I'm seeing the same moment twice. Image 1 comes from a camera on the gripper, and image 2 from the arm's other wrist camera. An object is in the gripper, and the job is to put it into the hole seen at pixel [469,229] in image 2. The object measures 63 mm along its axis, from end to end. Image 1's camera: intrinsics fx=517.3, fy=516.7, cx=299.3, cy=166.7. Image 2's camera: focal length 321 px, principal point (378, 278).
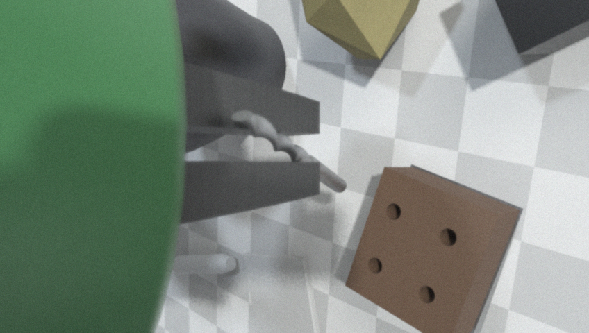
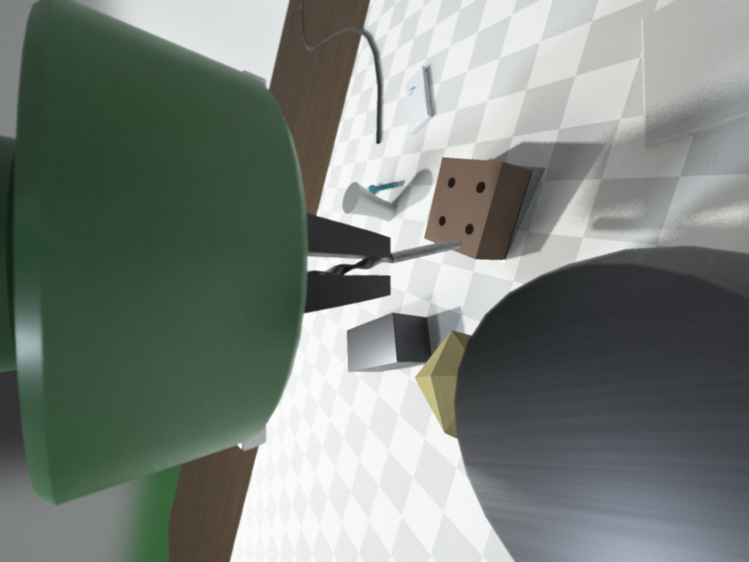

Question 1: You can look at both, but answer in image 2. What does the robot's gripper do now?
Swing the object's back end 15.6 degrees toward the top of the picture and 15.4 degrees to the near side, pivoting on its leading end. Shift the object 6.1 mm toward the top of the picture and 10.0 mm to the far side. Then slide it straight in.
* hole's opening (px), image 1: (393, 211)
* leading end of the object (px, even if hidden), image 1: (339, 186)
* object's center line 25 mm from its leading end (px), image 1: (312, 166)
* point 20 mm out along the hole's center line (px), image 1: (358, 216)
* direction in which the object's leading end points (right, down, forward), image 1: [0.34, 0.22, 0.91]
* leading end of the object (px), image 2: (458, 243)
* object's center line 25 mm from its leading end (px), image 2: (399, 256)
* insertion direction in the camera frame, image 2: [0.84, -0.01, 0.54]
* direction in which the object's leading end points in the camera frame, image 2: [0.94, -0.22, 0.24]
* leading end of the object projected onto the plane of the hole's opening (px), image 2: (485, 245)
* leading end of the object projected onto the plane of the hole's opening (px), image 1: (368, 185)
